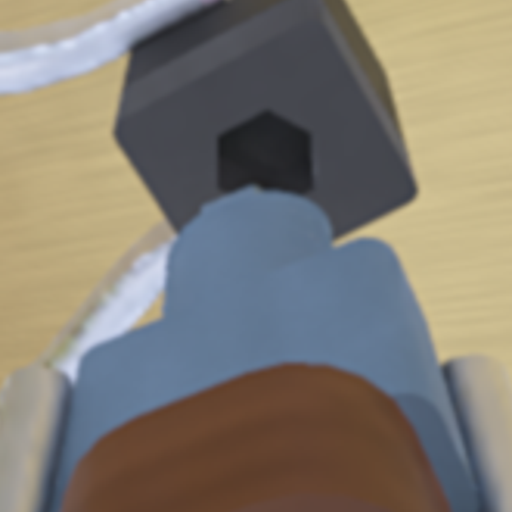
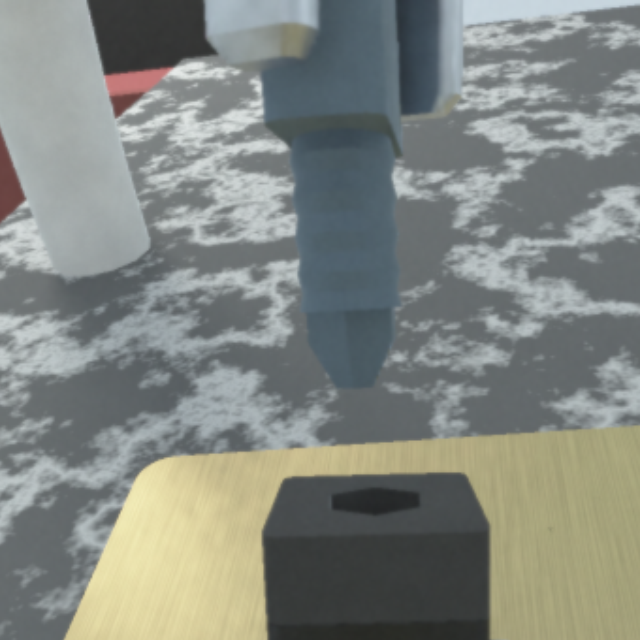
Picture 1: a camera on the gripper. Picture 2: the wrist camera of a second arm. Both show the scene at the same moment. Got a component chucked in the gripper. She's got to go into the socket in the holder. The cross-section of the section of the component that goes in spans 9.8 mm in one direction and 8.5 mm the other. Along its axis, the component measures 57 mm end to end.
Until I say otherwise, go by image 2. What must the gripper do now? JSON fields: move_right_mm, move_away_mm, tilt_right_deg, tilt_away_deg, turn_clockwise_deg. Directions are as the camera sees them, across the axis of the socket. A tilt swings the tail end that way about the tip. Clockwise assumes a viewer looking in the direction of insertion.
{"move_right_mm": 1.7, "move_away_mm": 1.4, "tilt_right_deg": 2, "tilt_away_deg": -2, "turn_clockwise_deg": -6}
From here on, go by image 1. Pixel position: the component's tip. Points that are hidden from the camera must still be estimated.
(246, 214)
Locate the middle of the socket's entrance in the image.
(266, 162)
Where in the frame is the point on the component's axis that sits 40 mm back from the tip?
(258, 482)
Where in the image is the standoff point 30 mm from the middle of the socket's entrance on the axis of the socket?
(273, 324)
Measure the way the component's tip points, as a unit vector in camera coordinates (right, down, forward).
[-0.02, -0.33, 0.95]
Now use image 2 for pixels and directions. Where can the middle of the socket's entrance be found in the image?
(375, 500)
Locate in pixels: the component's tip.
(355, 386)
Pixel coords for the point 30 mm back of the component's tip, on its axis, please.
(338, 79)
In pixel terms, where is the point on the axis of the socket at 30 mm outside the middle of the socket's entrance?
(368, 213)
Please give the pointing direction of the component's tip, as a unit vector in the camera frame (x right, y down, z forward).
[0.05, 0.98, 0.18]
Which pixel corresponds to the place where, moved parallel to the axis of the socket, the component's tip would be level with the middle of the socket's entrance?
(359, 504)
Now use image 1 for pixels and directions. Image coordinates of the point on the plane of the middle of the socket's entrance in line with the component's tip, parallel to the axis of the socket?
(245, 155)
